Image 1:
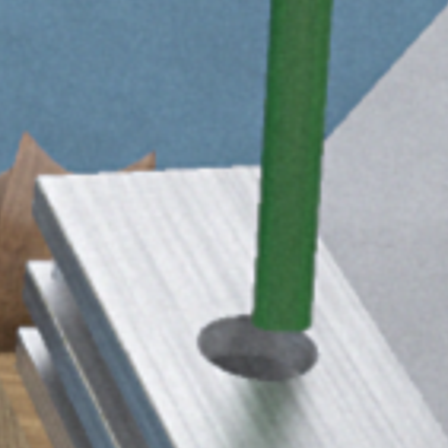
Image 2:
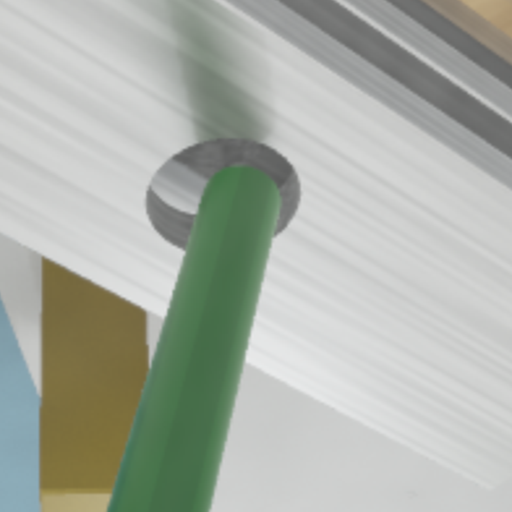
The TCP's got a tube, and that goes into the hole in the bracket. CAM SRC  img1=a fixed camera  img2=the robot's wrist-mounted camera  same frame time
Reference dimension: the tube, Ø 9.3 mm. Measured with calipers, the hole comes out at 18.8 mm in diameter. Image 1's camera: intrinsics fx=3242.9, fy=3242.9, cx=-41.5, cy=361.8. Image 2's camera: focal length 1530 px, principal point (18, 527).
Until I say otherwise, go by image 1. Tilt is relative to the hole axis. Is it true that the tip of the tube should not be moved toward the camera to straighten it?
Yes

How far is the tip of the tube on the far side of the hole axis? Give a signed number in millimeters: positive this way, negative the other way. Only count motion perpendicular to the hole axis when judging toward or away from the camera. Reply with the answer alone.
1.8

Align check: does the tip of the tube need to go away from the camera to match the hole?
no

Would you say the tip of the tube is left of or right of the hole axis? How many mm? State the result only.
3.0 mm right

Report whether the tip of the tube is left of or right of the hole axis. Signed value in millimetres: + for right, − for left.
3.0

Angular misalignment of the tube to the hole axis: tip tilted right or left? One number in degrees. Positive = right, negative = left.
5

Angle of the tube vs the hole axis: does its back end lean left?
yes
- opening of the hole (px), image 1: (257, 347)
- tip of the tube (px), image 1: (281, 324)
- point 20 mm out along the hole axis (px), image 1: (275, 234)
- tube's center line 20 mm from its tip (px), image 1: (289, 196)
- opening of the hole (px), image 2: (222, 199)
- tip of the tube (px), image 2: (241, 200)
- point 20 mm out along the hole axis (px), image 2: (233, 319)
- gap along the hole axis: 3.7 mm
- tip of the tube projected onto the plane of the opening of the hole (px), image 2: (239, 179)
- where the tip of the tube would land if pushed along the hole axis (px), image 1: (278, 344)

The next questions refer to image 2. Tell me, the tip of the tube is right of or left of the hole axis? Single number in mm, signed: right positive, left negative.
2.2

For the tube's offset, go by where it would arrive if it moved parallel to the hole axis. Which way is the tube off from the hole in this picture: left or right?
right
